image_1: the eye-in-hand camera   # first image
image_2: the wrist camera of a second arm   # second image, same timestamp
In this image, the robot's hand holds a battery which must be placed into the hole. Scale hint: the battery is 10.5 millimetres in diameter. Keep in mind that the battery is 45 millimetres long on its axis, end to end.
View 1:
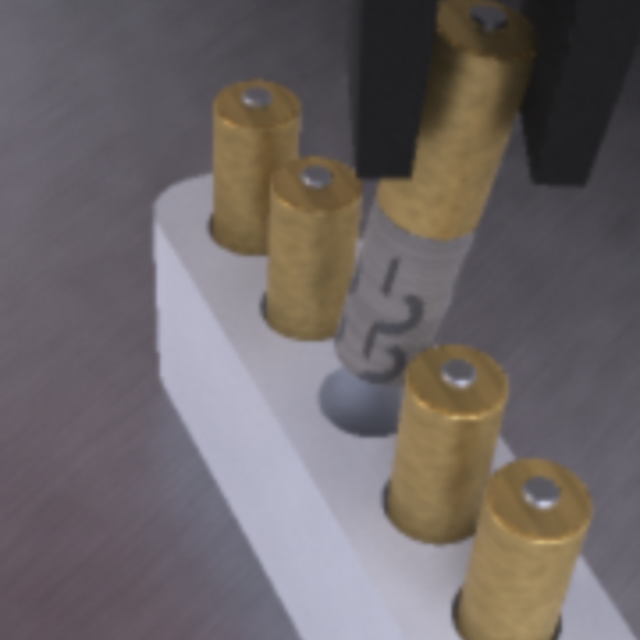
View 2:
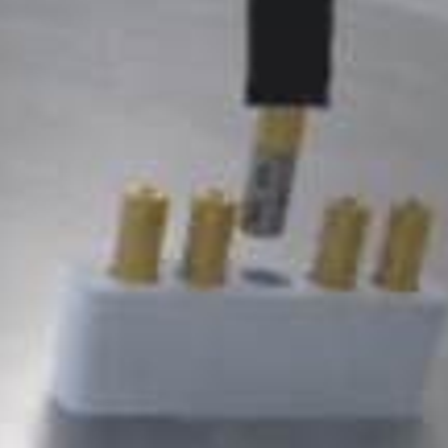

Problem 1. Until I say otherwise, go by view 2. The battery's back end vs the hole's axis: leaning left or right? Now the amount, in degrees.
0°
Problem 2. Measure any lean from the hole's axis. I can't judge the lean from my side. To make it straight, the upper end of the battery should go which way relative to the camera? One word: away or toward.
away
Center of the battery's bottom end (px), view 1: (380, 353)
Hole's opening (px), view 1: (369, 399)
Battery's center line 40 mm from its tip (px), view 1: (474, 60)
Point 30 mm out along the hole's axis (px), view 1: (391, 203)
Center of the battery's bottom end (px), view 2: (260, 229)
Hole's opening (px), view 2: (267, 278)
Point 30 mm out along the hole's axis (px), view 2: (292, 157)
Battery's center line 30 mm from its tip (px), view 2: (283, 110)
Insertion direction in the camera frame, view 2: [-0.13, 0.91, 0.40]
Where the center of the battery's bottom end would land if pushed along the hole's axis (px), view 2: (251, 275)
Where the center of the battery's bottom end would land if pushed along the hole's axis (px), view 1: (371, 424)
